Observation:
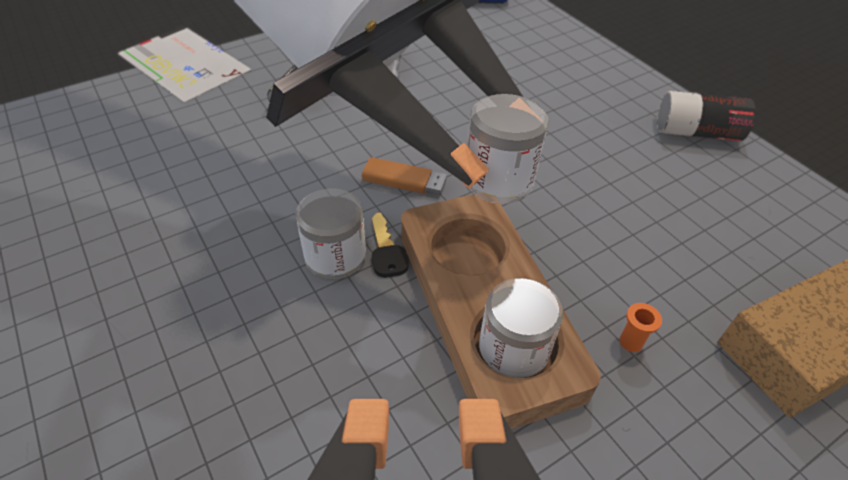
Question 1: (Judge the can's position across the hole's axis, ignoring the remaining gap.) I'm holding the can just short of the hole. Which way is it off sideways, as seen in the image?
Right.

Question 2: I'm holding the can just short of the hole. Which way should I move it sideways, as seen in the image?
Left.

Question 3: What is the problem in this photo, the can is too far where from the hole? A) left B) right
B

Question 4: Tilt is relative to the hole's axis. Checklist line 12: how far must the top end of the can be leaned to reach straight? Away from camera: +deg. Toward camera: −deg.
-3°

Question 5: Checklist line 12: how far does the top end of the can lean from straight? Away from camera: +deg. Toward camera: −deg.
3°

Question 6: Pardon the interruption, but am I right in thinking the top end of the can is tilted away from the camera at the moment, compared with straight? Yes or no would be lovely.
Yes
